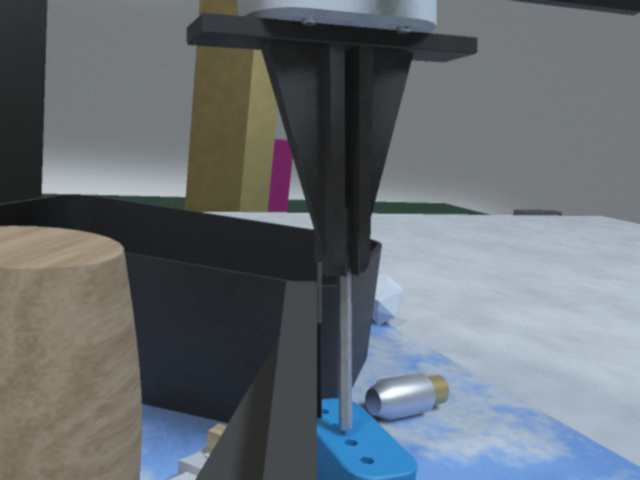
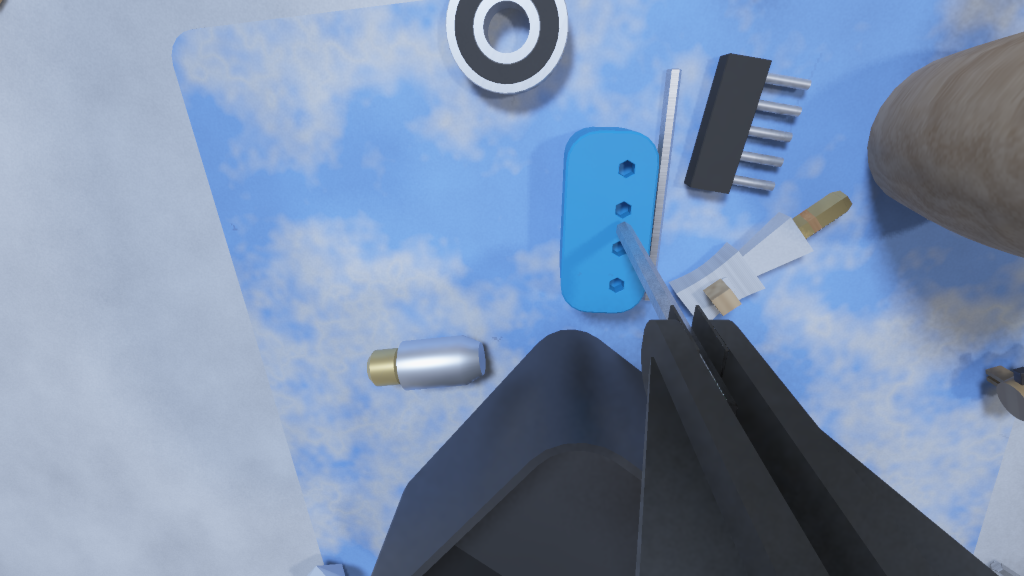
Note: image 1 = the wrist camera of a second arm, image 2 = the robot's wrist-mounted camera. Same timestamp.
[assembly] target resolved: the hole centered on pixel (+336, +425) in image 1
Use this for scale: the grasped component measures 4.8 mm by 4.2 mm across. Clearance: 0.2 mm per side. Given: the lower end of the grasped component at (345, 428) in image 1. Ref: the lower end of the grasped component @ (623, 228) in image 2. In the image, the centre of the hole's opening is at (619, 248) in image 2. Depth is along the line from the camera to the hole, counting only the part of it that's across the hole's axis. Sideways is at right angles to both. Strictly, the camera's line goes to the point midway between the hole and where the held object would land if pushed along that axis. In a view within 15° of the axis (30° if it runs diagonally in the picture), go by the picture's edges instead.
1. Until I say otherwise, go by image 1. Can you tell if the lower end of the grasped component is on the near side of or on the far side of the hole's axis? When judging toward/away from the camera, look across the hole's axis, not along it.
near side
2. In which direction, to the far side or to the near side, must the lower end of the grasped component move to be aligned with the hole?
far side
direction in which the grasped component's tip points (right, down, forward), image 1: [0.01, 0.99, 0.10]
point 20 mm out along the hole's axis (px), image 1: (342, 375)
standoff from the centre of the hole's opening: 2.6 mm
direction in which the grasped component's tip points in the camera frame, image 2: [0.00, -0.47, 0.88]
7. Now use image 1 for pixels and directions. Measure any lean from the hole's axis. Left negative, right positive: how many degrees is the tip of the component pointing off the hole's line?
8°
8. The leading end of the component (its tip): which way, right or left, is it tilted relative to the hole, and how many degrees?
Right, 8°
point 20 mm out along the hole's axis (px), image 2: (629, 269)
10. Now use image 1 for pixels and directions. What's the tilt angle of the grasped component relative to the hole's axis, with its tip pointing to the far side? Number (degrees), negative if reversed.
-5
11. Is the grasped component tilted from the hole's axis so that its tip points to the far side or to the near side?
near side
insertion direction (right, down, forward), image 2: [0.08, -0.35, 0.93]
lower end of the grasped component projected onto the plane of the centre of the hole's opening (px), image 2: (622, 226)
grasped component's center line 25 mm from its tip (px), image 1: (344, 360)
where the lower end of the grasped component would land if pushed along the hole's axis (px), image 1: (344, 435)
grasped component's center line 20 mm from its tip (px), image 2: (638, 256)
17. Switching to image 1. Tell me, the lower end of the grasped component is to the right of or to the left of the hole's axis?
right
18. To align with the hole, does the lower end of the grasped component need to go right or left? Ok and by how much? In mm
left, 3.4 mm
